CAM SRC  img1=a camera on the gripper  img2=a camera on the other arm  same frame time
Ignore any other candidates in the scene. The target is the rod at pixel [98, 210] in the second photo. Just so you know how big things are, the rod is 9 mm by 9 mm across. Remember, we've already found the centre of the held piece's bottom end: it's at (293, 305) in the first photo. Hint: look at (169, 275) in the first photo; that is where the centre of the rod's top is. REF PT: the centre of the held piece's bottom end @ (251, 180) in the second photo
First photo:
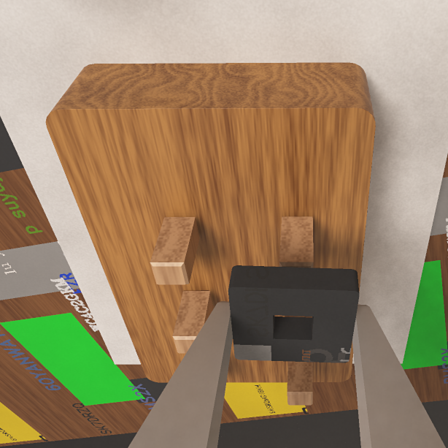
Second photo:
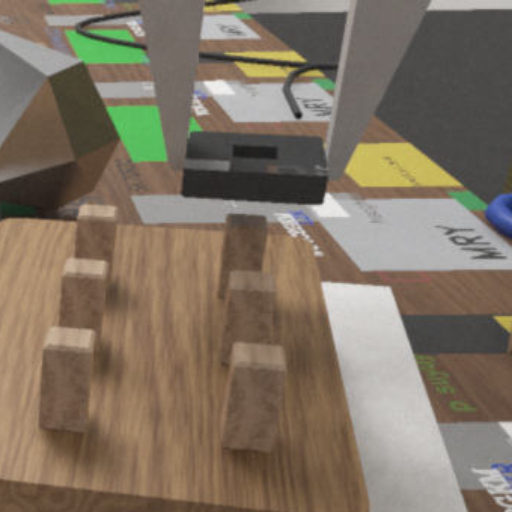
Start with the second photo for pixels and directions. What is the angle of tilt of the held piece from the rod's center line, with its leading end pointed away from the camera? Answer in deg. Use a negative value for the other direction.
-1
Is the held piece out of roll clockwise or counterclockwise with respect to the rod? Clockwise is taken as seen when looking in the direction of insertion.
Clockwise
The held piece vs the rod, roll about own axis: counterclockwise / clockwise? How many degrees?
Clockwise, 2°
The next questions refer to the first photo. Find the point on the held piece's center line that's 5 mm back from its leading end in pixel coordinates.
(293, 322)
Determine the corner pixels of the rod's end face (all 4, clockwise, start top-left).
(152, 266), (181, 266), (185, 284), (158, 284)
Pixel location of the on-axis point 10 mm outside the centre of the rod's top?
(160, 307)
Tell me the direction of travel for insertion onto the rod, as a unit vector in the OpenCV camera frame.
[0.00, -0.62, 0.78]
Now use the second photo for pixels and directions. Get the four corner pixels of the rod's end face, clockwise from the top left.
(83, 204), (115, 206), (113, 217), (80, 215)
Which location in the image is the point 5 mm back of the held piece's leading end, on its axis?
(254, 158)
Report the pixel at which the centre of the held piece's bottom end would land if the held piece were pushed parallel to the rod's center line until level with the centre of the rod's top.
(244, 220)
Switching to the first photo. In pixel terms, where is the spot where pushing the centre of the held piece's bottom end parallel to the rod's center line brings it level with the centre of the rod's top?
(294, 275)
